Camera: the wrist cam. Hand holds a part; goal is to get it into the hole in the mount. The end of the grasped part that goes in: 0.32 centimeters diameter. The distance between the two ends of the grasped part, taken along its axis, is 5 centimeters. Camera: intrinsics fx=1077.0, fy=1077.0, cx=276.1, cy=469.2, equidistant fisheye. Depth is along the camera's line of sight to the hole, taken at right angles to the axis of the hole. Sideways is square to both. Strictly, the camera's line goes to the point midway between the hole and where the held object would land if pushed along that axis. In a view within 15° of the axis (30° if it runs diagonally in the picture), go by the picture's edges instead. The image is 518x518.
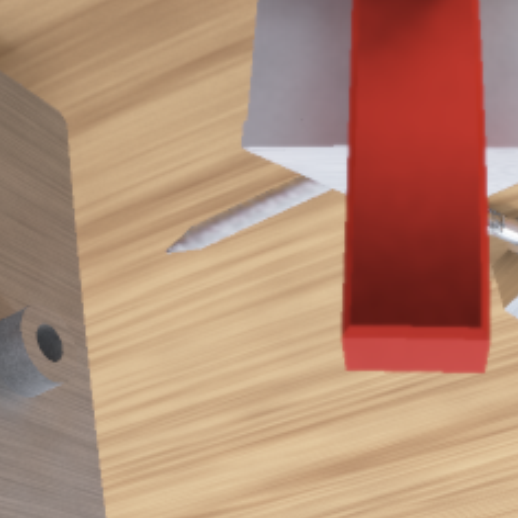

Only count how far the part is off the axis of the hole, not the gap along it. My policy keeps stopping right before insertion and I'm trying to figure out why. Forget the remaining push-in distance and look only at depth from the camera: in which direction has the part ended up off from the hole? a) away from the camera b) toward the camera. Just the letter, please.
a
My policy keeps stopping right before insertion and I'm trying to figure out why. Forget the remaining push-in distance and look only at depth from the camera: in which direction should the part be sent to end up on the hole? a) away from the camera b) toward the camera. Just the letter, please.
b
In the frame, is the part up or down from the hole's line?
It's up from the line in the frame.
